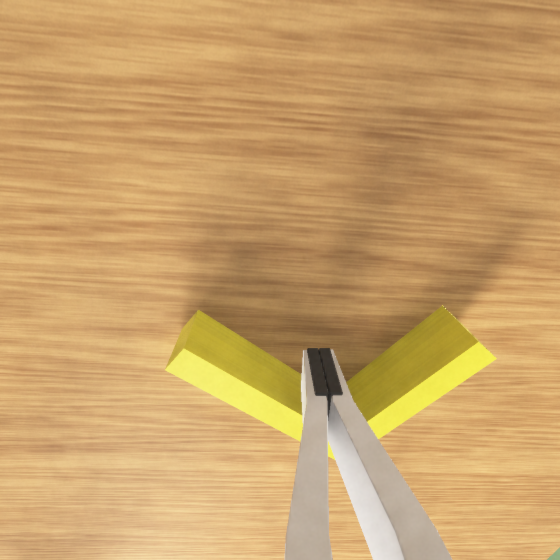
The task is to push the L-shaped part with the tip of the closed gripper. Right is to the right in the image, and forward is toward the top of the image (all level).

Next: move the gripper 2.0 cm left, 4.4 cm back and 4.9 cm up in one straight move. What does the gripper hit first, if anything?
Nothing
